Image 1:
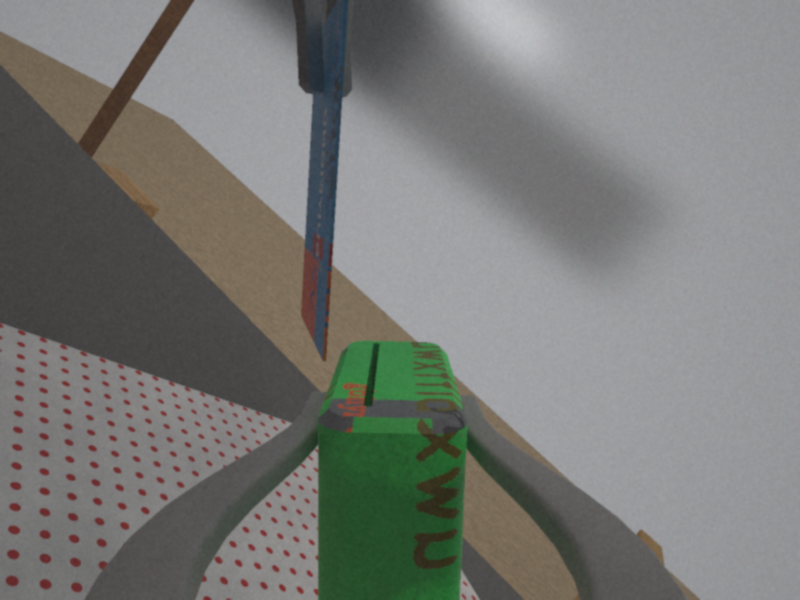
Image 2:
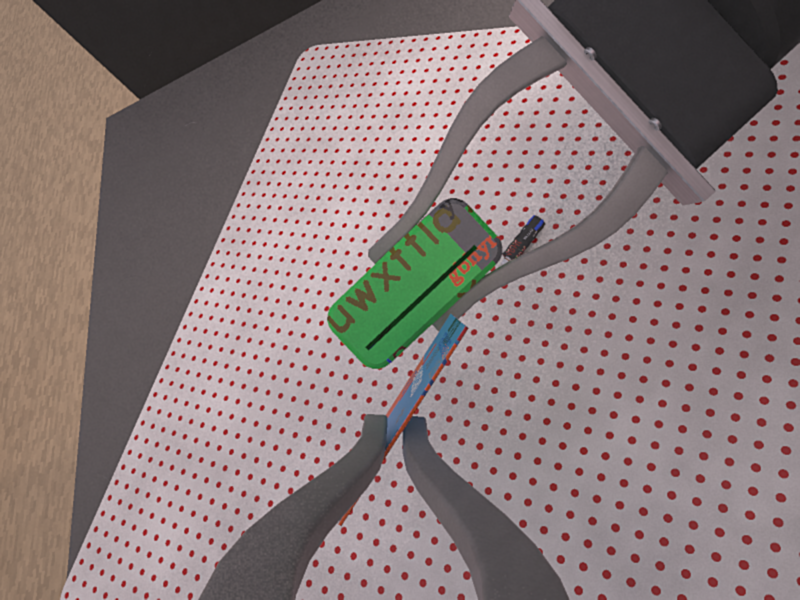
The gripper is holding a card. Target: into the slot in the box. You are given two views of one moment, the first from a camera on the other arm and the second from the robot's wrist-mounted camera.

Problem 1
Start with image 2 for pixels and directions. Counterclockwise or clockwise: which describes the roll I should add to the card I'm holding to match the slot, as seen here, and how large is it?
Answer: Clockwise, 14°.
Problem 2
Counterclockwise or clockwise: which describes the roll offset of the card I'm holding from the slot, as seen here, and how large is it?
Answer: Counterclockwise, 14°.
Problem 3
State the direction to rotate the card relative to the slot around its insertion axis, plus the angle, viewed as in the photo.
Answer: clockwise, 14°
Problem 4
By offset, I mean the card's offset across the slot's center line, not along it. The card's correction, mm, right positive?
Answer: 3.5 mm
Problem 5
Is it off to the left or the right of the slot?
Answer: left
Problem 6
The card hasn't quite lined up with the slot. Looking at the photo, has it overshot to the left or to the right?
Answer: It has overshot to the left.
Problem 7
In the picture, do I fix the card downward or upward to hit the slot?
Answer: Fix it upward in the picture.
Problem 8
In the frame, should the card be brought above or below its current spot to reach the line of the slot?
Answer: Above
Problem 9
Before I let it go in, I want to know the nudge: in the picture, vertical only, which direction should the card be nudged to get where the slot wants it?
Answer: Up
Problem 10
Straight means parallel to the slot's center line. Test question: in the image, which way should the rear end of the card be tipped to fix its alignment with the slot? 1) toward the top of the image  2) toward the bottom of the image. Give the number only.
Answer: 2
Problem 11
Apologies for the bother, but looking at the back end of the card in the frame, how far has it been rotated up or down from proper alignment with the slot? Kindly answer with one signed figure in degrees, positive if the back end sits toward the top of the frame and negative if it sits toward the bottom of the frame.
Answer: +2°
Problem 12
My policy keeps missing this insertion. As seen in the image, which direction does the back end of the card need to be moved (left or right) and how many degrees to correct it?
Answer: Right, 2 degrees
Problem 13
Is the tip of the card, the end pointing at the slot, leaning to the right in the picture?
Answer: Yes
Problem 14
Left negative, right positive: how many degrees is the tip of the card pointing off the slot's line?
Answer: 2°
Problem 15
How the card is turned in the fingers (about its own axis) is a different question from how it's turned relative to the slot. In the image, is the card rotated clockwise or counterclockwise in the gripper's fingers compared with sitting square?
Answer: clockwise
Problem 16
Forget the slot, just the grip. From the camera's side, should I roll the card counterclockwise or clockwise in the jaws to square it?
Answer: counterclockwise
